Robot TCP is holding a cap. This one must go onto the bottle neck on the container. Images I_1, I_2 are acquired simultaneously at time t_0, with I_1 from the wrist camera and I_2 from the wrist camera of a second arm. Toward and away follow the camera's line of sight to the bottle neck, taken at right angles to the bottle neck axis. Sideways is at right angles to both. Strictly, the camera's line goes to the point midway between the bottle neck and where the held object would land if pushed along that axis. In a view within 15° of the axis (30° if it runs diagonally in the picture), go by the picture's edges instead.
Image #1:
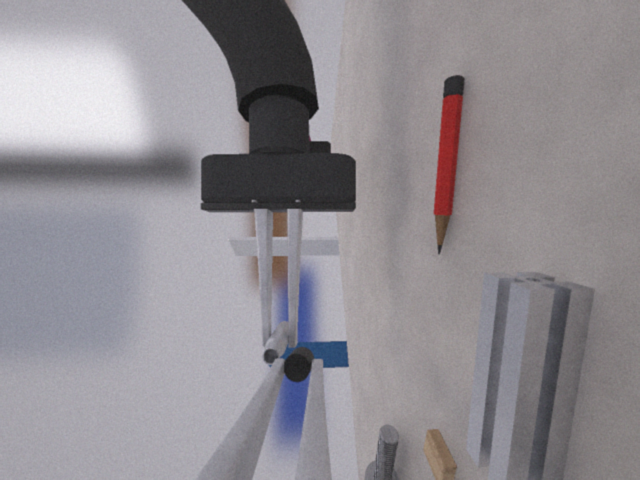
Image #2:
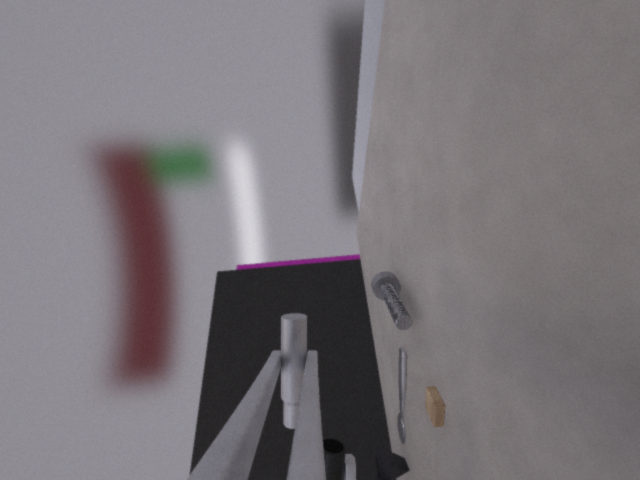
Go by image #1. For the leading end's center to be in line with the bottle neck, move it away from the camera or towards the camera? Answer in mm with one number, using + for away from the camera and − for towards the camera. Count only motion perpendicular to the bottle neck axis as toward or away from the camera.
10.6
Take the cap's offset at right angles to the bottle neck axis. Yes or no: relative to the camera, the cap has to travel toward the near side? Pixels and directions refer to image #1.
No
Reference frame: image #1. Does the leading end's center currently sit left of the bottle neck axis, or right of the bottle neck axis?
Right
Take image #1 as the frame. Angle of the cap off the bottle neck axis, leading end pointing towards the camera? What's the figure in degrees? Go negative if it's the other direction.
-3
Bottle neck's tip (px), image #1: (270, 356)
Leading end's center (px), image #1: (302, 359)
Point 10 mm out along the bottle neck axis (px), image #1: (267, 362)
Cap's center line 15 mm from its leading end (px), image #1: (297, 367)
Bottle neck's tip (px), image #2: (293, 422)
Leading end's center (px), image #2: (332, 445)
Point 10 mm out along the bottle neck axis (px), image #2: (293, 439)
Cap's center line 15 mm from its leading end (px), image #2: (329, 473)
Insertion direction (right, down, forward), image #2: [0.00, -1.00, 0.01]
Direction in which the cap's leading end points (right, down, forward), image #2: [0.12, -0.99, 0.11]
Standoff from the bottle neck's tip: 12.1 mm
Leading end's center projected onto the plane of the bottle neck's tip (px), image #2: (332, 425)
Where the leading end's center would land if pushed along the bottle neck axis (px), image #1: (303, 352)
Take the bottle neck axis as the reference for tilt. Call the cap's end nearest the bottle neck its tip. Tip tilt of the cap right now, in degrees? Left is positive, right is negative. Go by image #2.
-7°
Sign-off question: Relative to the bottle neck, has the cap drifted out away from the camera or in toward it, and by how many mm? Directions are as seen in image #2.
In toward the camera, 3.4 mm
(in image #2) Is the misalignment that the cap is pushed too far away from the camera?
No
